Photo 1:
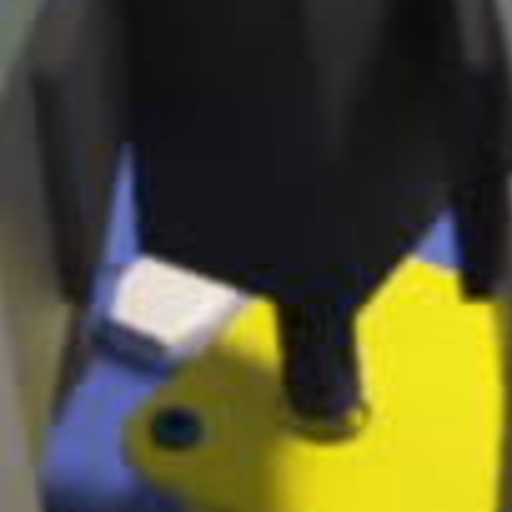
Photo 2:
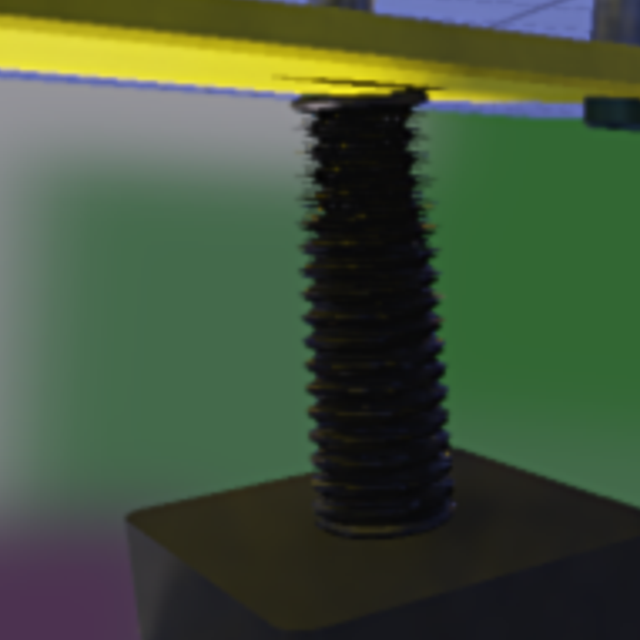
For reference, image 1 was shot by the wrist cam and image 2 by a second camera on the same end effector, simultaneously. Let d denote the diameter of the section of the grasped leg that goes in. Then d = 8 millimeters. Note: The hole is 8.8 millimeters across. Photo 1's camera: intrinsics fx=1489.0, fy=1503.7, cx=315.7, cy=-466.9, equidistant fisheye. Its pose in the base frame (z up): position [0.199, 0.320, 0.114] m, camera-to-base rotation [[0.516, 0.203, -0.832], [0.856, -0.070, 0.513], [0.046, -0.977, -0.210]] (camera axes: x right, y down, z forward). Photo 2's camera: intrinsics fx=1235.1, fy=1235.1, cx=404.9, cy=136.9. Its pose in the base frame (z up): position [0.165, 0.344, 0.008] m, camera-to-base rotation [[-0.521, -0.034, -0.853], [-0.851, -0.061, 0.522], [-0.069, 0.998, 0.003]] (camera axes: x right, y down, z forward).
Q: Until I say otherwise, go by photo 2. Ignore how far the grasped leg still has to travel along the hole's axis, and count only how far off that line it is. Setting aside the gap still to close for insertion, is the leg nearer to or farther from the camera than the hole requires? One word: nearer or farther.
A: farther

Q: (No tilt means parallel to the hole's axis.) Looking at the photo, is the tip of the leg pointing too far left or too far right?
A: It's pointing too far left.

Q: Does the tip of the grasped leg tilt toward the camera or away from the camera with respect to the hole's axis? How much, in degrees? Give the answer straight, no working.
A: Away, 0.5 degrees
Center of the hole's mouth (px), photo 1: (323, 412)
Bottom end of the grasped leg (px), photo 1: (323, 395)
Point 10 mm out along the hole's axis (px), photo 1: (329, 340)
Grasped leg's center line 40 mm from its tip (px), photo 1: (285, 64)
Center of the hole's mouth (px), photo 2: (358, 83)
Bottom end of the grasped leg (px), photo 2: (359, 95)
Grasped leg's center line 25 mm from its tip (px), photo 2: (386, 552)
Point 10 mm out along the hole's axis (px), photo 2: (345, 271)
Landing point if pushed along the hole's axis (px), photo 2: (360, 85)
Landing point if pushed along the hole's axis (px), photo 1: (323, 399)

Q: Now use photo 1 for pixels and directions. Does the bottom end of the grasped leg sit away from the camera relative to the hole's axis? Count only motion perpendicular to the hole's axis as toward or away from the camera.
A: Yes

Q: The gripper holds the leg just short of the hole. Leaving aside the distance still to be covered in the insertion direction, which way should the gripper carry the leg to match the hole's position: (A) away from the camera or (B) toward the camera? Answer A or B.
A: B

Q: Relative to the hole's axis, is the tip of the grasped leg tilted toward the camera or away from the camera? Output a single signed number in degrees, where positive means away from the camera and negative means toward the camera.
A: 0.5

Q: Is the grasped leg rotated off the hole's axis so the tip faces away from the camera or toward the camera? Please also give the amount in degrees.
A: Away, 0.5 degrees

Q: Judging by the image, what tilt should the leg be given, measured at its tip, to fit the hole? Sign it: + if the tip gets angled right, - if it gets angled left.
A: -7.4°

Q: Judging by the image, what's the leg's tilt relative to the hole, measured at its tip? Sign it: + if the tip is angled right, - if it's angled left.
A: 7.4°
